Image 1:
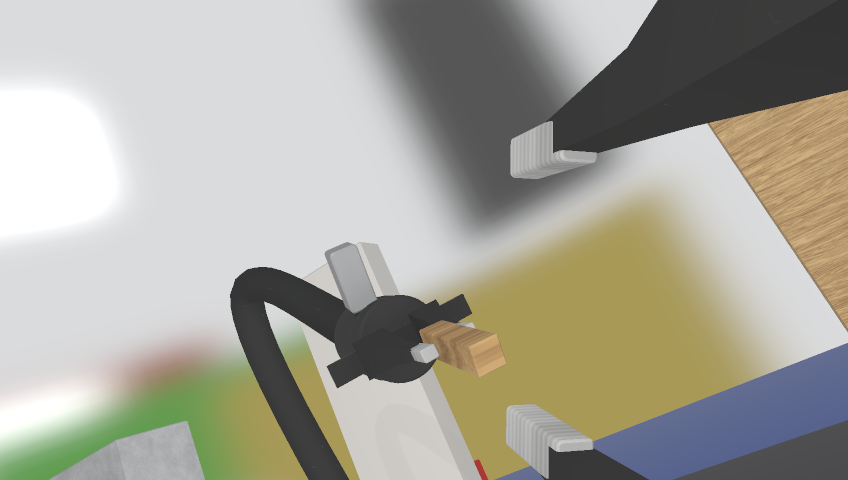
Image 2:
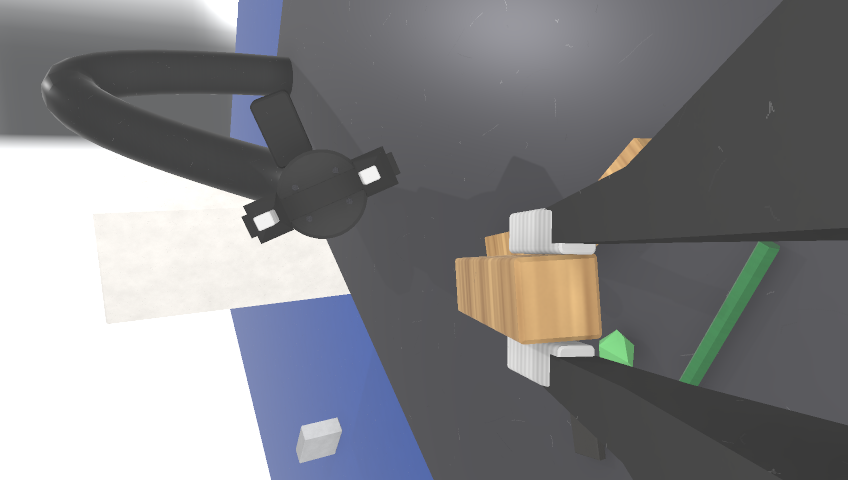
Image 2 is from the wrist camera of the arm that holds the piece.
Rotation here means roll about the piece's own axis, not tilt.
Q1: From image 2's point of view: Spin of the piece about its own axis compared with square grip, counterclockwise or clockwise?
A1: counterclockwise
